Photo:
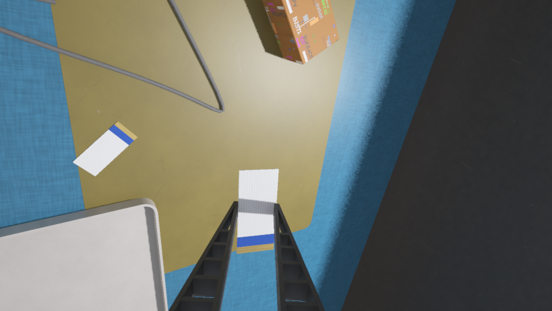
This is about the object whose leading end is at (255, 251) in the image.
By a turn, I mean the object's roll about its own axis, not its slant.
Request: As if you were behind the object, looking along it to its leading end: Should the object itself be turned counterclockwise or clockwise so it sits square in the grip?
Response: clockwise
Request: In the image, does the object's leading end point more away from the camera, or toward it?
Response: away
